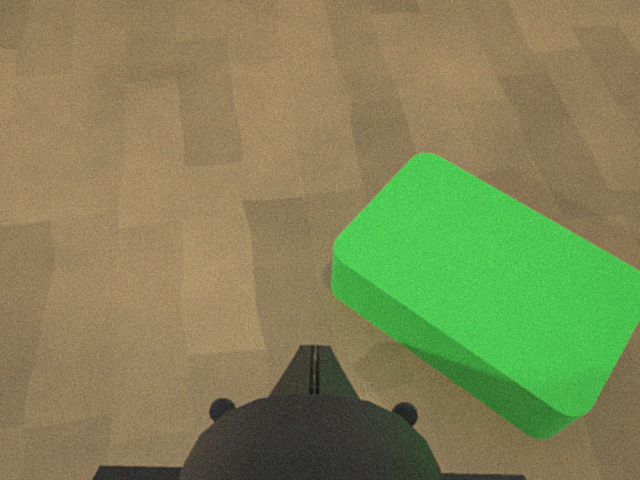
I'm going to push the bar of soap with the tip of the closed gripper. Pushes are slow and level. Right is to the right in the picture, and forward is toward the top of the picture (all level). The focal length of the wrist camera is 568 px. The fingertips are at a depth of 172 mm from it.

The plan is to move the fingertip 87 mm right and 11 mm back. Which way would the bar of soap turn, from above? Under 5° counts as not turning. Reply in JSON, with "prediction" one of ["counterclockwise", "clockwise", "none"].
{"prediction": "counterclockwise"}

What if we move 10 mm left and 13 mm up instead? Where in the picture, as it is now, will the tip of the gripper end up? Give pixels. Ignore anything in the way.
(280, 339)

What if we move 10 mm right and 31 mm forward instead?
(346, 266)

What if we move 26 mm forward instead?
(315, 281)
